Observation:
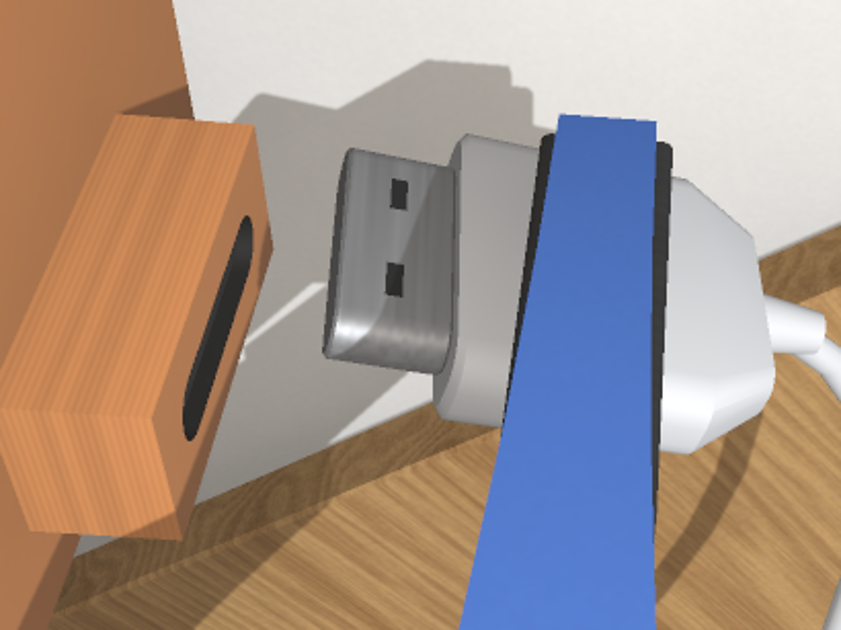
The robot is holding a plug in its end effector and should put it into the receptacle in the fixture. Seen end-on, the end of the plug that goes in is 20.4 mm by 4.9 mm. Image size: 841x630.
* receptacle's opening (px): (220, 322)
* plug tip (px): (335, 247)
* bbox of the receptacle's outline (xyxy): [182, 216, 253, 439]
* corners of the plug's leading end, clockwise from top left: (350, 135), (333, 327), (319, 369), (337, 178)
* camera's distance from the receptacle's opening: 12.7 cm
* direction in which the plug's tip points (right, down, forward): [-0.92, -0.19, -0.34]
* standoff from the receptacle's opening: 8.3 mm
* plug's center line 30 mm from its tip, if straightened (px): (724, 276)
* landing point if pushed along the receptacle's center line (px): (226, 239)
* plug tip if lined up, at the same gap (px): (330, 330)
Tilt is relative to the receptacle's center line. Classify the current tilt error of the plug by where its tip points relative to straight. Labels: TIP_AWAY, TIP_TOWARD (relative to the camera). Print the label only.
TIP_TOWARD
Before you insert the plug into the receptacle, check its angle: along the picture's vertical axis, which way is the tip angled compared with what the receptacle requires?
Up
